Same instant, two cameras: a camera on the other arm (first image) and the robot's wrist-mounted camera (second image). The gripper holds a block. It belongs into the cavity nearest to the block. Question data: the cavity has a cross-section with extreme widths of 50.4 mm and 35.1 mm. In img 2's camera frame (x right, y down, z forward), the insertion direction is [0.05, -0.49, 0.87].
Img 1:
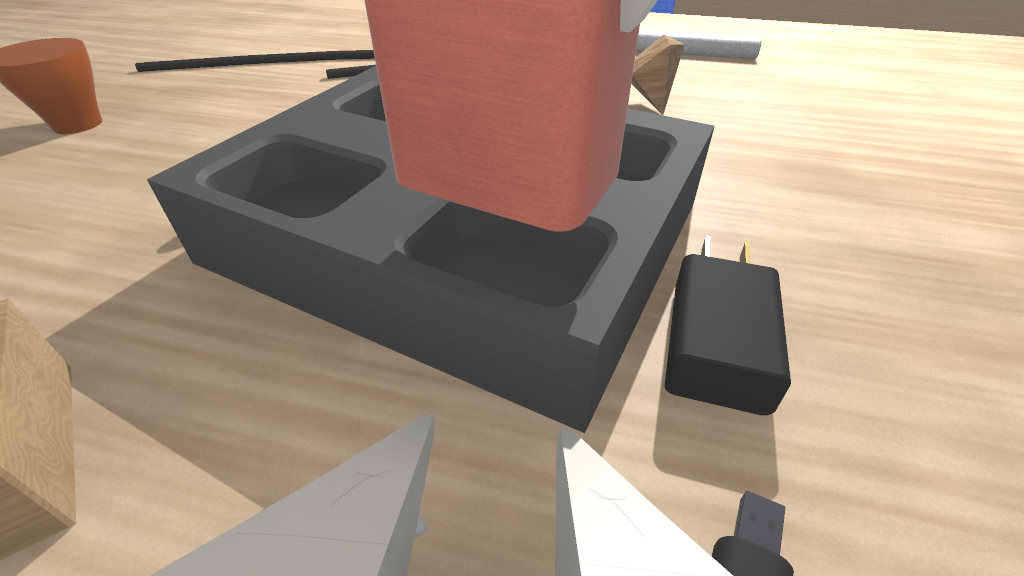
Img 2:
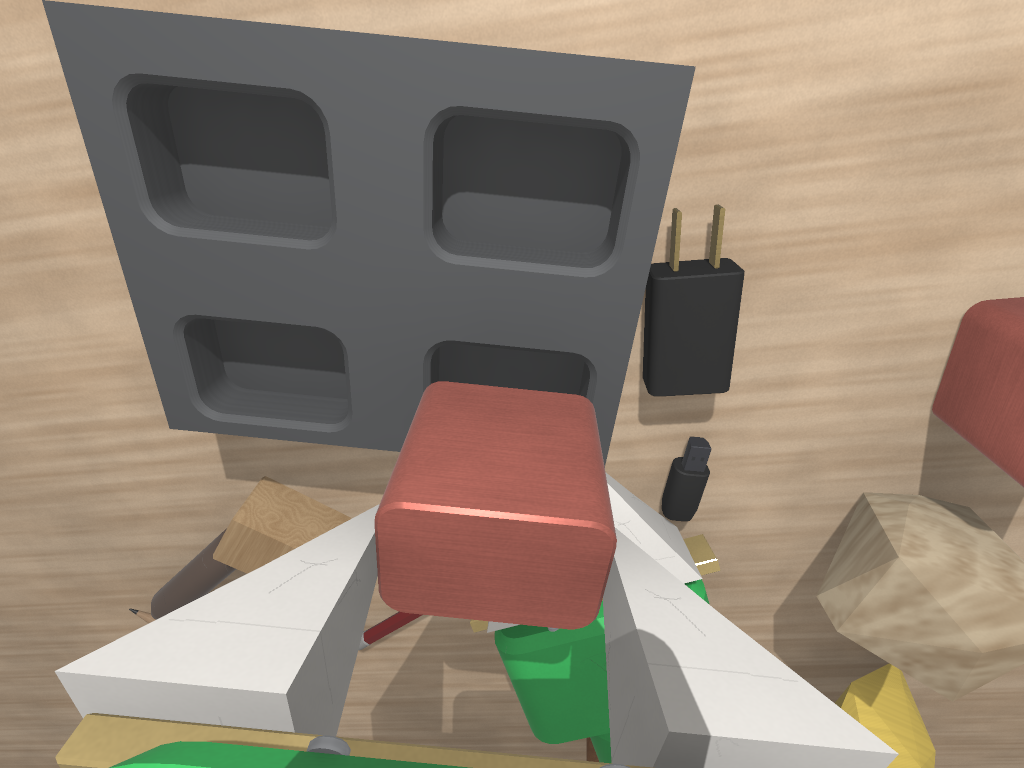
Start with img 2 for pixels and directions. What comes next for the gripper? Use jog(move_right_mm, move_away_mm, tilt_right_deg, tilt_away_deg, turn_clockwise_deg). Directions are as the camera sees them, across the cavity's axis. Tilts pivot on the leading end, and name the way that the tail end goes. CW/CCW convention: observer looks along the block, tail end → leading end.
jog(-0.6, -0.1, 0, 0, 0)
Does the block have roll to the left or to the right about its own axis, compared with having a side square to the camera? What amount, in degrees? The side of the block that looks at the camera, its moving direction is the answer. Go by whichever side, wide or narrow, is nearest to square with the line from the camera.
0°
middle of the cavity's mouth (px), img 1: (506, 237)
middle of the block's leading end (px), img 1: (507, 176)
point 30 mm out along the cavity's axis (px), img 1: (504, 132)
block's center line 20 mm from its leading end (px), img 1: (506, 95)
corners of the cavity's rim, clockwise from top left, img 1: (390, 246), (461, 184), (617, 228), (567, 308)
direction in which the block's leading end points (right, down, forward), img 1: [0.01, 0.74, 0.67]
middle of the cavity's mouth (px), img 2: (507, 401)
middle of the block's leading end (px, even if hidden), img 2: (505, 435)
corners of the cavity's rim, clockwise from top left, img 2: (429, 344), (594, 360), (577, 452), (428, 437)
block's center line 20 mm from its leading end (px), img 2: (501, 480)
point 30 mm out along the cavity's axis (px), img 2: (501, 459)
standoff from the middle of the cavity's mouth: 18.6 mm
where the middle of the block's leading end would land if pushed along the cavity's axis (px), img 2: (509, 401)
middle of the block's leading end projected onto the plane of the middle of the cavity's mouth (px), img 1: (508, 238)
